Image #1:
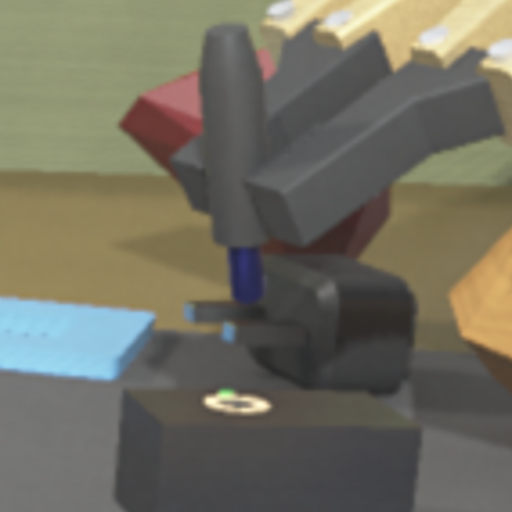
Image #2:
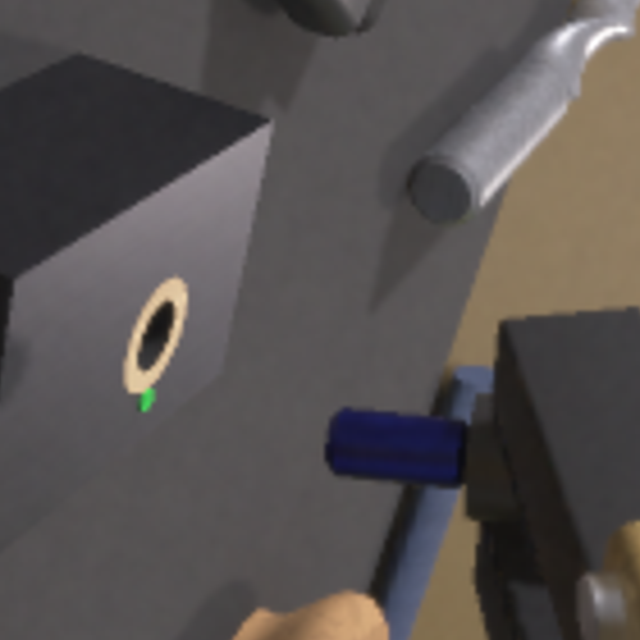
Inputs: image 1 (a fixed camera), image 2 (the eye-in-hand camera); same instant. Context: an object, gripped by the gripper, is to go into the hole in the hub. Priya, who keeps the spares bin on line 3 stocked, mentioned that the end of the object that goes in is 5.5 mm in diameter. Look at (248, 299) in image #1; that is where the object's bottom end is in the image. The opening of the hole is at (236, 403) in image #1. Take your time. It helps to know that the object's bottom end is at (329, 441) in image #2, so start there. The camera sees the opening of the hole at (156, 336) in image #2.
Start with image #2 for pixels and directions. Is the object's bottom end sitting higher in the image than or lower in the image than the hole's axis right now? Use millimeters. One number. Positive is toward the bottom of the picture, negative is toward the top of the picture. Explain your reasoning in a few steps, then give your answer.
Leading end at (329, 441), hole at (156, 336)
Gap along the axis ≈ 16.6 mm
Pushed straight in, it lands at (144, 365)
Its miss has a component of 31.9 px toward the bottom of the picture
Scale that way ≈ 12.36 px/mm
Offset = 31.9 / 12.36 = 2.6 mm
Final answer: 2.6
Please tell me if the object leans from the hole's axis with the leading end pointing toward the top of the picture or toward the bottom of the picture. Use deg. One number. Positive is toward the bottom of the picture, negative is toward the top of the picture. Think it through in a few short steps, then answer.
Leading end at (329, 441)
10 mm back along its center line: (458, 454)
If it were straight, that would be at (447, 488)
The difference has a component of 36.0 px toward the top of the picture
At about 13.05 px/mm, that's 36.0 / 13.05 = 2.8 mm
Its rear end leans asin(2.8 / 10) = 16° that way, so its leading end points toward the bottom of the picture
Final answer: 16
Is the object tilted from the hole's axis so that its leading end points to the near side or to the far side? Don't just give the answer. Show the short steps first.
If it were straight, the object would be seen about 75° from end-on
It's seen about 82° from end-on
Its rear end leans 82 - 75 = 7° to the far side, so its leading end points to the near side
Final answer: Near side
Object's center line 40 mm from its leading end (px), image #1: (228, 56)
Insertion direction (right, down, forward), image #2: [-0.87, -0.35, 0.35]
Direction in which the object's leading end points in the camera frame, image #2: [-0.97, -0.09, 0.24]
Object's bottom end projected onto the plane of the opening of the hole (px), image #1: (238, 400)
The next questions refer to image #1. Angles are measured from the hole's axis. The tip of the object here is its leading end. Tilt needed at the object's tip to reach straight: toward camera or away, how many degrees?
Toward, 15°
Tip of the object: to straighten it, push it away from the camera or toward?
Toward
